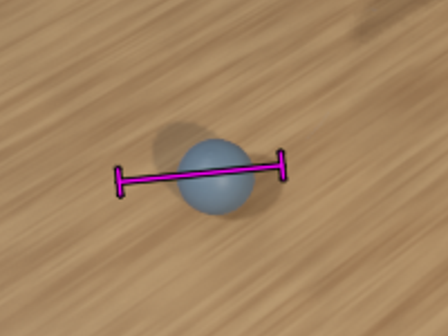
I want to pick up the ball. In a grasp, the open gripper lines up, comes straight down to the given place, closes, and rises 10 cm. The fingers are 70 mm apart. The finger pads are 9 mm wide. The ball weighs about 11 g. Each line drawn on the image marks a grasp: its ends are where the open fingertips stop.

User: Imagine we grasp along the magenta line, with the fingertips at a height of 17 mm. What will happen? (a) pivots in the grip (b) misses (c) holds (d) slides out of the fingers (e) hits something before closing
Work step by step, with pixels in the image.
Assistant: Open fingertips: [119, 181] and [282, 165]
Way in: clear.
The fingers overlap it by 16 mm from their tips.
Width at the pads: 32 mm
Once gripped, the pads press on it about 5° from head-on.
Weight: about 11 g
Center of mass: [216, 176], 2 mm horizontally from the middle of where it's gripped
The pads can hold that.
Answer: c
